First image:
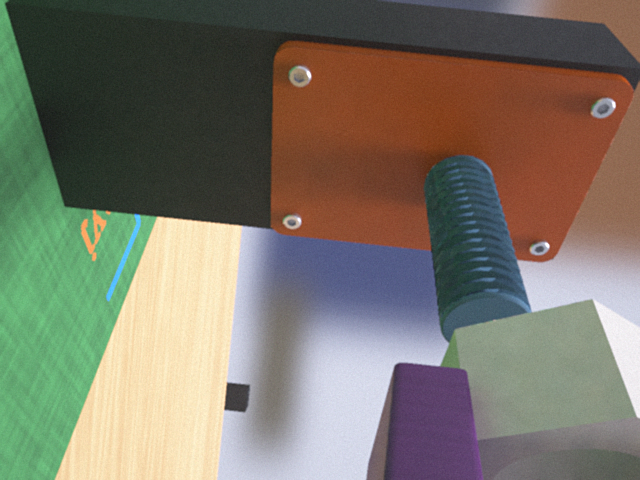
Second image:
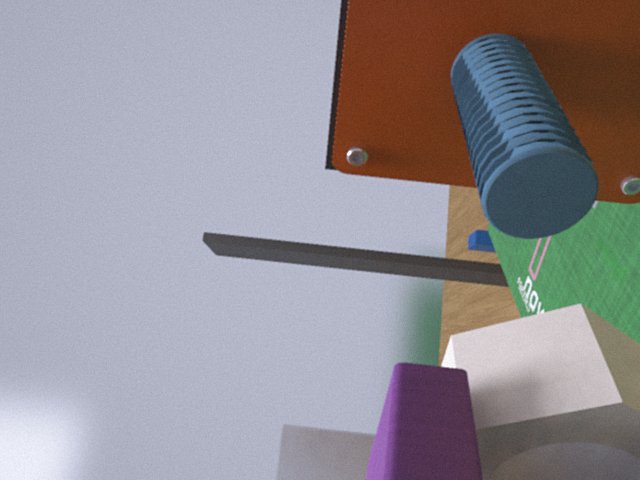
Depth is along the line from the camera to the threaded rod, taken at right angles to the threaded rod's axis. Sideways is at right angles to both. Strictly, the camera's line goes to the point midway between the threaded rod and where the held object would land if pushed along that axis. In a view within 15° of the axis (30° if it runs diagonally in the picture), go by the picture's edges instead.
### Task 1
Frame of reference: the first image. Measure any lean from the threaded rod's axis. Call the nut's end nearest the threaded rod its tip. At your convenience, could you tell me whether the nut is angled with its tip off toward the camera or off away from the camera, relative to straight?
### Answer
Toward

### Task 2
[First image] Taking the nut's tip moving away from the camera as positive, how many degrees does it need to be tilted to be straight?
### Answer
3.9°

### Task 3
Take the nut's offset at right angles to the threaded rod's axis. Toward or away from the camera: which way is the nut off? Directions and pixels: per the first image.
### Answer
Toward the camera

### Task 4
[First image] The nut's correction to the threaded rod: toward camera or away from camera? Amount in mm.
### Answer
Away from camera, 13.9 mm.

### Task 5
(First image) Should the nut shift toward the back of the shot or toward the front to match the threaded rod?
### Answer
Toward the back

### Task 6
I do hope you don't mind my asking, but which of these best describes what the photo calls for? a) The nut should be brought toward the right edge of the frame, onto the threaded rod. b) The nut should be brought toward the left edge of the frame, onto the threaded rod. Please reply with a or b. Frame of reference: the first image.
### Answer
b
